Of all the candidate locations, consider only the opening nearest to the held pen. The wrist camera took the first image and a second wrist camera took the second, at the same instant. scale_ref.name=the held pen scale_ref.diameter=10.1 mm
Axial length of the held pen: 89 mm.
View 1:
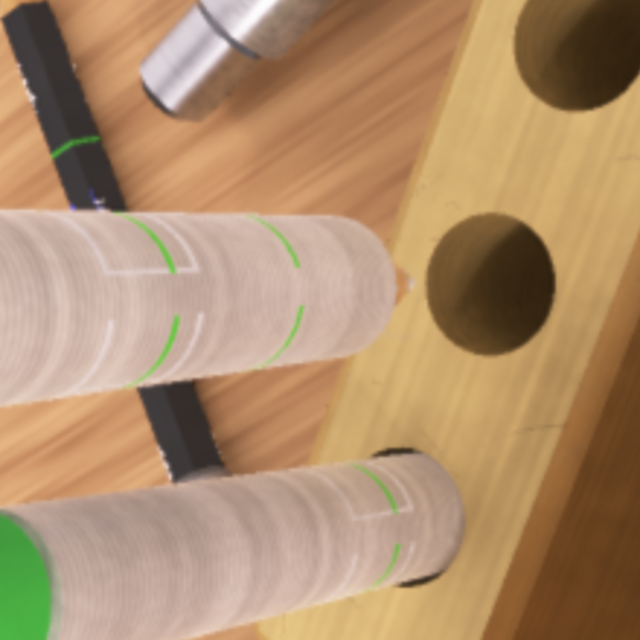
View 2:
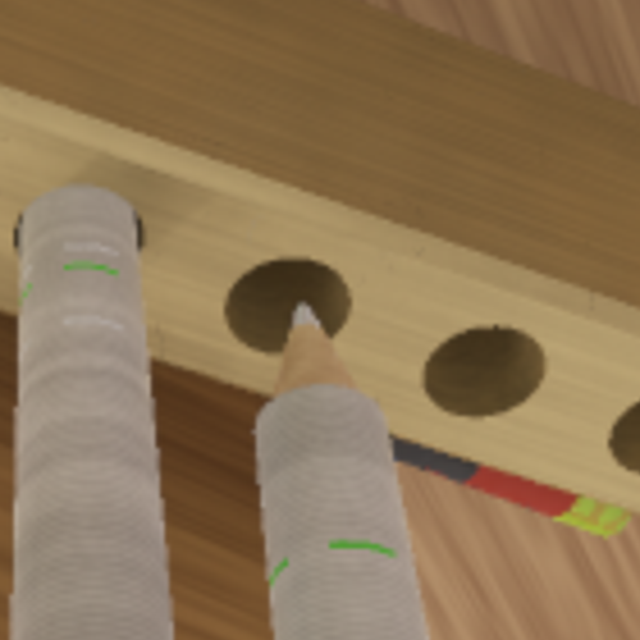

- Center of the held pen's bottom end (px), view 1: [408, 282]
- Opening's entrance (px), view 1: [489, 284]
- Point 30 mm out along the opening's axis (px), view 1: [286, 272]
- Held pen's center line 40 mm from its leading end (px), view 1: [117, 300]
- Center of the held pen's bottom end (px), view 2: [302, 308]
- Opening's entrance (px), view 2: [287, 307]
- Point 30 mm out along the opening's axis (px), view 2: [352, 591]
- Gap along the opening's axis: 0.0052 m
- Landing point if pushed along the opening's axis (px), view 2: [293, 268]
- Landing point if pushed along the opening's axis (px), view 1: [439, 283]
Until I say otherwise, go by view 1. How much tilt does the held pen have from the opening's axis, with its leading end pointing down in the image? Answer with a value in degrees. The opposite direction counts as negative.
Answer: -3
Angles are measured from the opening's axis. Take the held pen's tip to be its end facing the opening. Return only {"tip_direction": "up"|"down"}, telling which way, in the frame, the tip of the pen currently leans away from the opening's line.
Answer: {"tip_direction": "up"}
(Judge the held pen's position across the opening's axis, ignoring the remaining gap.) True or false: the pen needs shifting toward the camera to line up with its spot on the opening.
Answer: True
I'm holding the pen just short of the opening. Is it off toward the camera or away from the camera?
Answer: It's off away from the camera.
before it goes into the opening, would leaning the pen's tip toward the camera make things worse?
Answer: no
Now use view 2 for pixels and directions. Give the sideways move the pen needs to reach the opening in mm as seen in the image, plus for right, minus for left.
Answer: -1.3 mm
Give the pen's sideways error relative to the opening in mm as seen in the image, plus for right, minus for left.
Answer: +1.3 mm
